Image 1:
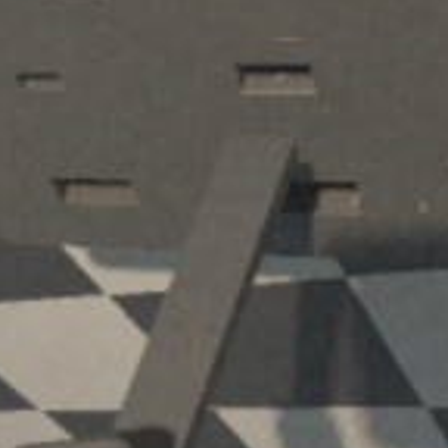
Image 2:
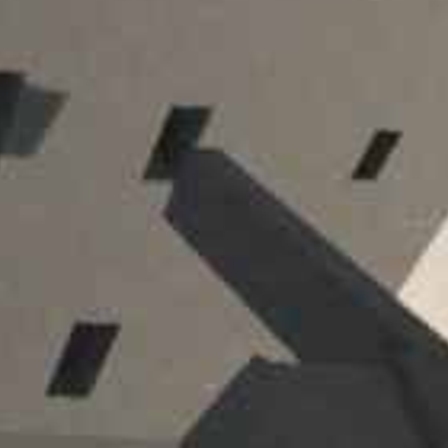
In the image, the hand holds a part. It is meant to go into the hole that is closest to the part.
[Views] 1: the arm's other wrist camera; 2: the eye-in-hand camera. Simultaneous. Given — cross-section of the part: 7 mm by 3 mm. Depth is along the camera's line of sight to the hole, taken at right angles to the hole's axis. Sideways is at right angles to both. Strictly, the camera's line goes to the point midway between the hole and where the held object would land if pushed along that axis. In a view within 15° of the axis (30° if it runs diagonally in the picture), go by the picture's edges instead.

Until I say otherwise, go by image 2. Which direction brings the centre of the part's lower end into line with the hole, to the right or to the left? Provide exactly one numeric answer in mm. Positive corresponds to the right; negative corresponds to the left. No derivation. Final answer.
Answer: 0.9
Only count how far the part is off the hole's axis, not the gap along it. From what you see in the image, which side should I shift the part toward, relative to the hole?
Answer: The right
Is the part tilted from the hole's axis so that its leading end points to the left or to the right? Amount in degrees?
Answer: Left, 5 degrees
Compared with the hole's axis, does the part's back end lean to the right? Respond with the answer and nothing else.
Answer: Yes
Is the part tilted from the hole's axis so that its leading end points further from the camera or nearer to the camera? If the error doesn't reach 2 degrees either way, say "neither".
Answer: Further
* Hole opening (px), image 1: (274, 79)
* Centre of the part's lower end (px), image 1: (264, 144)
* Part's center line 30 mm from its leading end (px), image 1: (168, 399)
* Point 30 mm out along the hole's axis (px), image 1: (219, 323)
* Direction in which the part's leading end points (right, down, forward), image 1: [0.34, -0.84, 0.42]
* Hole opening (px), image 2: (175, 145)
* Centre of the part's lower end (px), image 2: (189, 182)
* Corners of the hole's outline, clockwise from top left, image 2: (171, 107), (210, 109), (178, 182), (140, 180)
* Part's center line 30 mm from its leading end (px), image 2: (349, 333)
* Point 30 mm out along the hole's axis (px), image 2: (302, 317)
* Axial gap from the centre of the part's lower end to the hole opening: 7.7 mm
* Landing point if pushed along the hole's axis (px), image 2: (162, 145)
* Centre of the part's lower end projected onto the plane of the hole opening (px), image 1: (277, 87)
